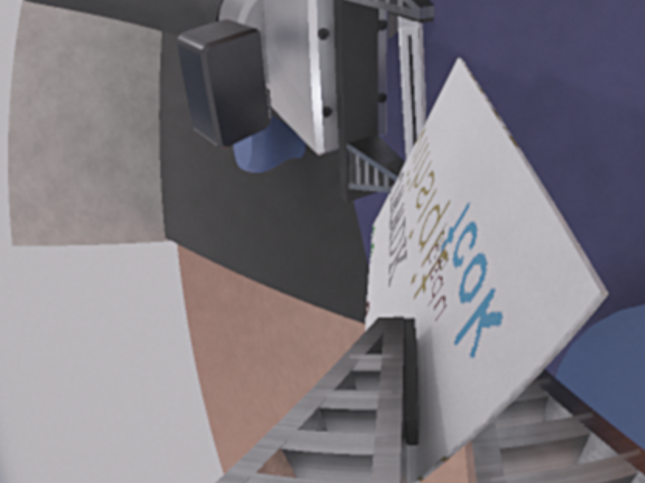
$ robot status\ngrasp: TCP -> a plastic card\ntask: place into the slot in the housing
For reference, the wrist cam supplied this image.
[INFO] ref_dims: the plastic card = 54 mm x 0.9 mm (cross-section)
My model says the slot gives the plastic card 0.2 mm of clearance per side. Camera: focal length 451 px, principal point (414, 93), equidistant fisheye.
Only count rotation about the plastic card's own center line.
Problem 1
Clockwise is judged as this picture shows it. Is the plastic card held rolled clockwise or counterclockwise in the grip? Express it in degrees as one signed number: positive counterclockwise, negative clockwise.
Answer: -28

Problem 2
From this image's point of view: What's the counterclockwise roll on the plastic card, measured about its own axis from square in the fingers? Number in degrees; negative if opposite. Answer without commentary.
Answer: -28

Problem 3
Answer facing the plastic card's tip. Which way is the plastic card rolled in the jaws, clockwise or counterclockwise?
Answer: counterclockwise

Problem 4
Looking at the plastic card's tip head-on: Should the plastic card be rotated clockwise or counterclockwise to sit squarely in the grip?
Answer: clockwise
